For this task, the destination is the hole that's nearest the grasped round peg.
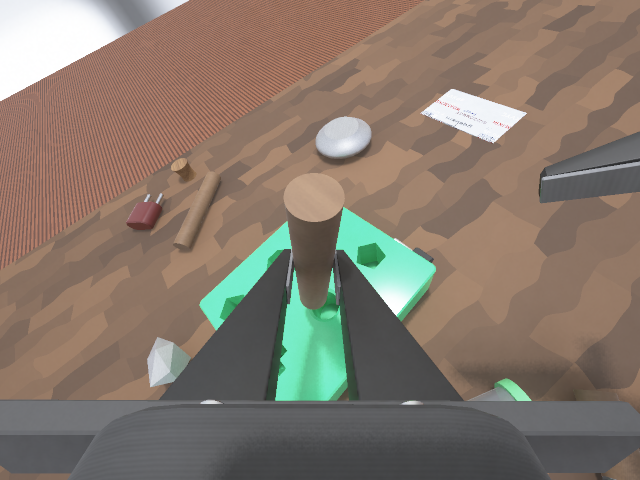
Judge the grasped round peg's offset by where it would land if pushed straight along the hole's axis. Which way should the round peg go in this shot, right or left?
It should go right.

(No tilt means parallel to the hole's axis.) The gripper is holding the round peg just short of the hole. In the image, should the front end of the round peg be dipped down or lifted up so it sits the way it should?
down

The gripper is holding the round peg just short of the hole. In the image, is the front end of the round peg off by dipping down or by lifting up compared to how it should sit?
up

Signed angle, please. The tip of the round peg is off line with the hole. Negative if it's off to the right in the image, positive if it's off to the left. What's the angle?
13.9°

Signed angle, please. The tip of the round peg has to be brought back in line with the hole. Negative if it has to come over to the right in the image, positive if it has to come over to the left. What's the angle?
-13.9°

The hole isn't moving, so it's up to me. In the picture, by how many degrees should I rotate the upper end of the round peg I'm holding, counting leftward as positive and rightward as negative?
13.9°
